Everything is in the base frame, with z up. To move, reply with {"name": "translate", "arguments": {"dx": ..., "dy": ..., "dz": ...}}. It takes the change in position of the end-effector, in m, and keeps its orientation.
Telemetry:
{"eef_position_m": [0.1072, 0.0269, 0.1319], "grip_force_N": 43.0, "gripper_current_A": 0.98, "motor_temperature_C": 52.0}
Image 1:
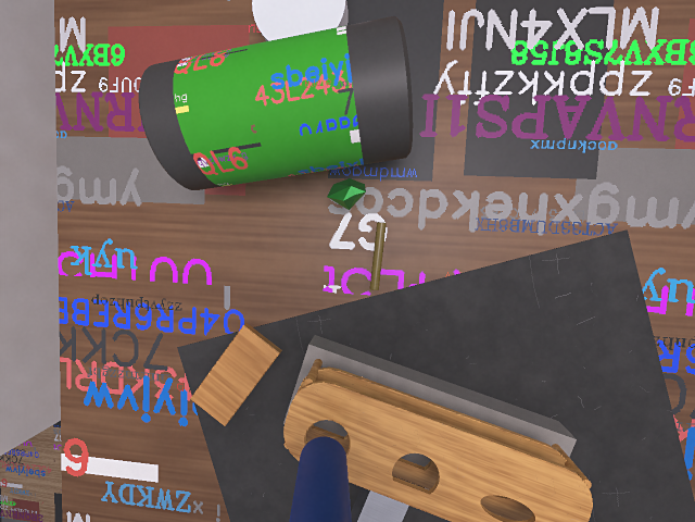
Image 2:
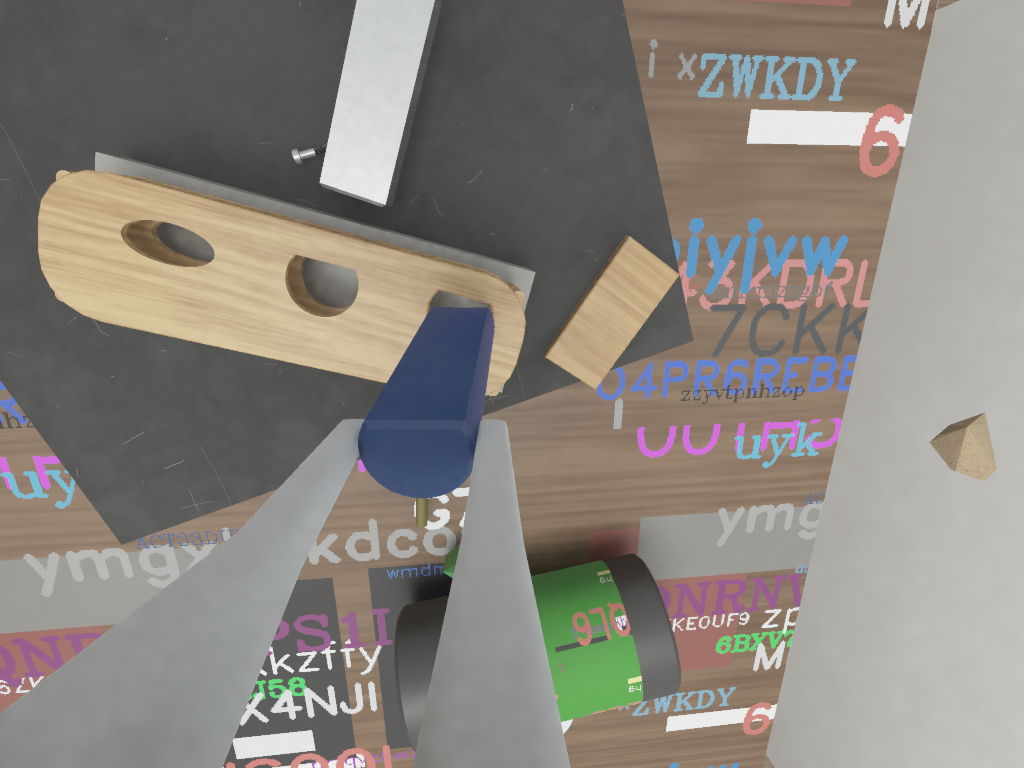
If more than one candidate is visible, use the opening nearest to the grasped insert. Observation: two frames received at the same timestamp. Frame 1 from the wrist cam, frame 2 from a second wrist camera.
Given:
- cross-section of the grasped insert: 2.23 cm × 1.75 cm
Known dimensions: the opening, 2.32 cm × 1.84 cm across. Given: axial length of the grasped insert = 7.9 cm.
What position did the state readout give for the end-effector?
[0.1072, 0.0269, 0.1319]

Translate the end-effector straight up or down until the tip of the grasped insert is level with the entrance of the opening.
{"name": "translate", "arguments": {"dx": 0.0000, "dy": 0.0000, "dz": -0.0136}}
